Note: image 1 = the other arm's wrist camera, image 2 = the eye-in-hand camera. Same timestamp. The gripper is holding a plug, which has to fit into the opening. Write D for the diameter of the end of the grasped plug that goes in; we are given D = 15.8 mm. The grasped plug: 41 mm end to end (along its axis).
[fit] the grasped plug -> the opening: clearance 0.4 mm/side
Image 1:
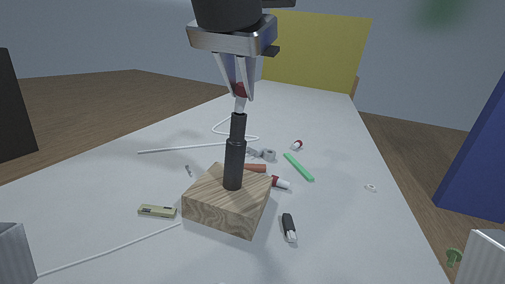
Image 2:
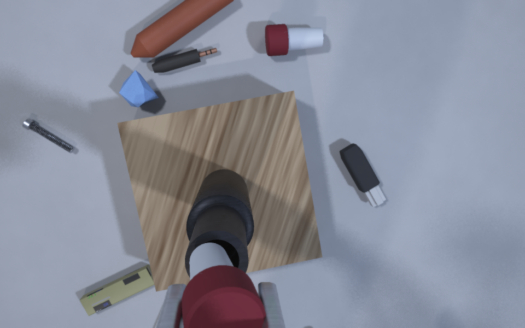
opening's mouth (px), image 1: (239, 113)
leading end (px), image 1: (238, 111)
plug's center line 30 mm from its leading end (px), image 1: (242, 91)
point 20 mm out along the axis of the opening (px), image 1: (240, 100)
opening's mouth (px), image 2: (216, 261)
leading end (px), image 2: (208, 260)
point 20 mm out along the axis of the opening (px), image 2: (214, 284)
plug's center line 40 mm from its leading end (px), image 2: (226, 326)
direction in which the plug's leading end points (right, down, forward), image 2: [-0.25, -0.20, 0.95]
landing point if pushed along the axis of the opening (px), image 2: (209, 257)
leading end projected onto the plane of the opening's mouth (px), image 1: (238, 113)

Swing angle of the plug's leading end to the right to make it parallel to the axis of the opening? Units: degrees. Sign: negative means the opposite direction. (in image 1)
6

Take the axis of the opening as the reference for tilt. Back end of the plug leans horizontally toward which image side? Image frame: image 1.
Right

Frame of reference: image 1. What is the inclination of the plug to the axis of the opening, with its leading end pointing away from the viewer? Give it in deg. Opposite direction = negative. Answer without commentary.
9

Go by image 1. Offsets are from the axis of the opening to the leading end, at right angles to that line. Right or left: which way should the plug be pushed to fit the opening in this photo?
It should be pushed to the right.

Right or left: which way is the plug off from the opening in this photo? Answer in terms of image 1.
It's off to the left.

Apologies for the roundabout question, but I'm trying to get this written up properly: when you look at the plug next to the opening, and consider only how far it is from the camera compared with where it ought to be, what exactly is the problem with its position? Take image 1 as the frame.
It's too far from the camera

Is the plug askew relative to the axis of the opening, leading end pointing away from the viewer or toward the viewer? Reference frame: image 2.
toward

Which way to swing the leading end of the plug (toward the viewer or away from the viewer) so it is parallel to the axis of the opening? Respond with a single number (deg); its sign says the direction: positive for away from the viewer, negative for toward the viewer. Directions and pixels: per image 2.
4
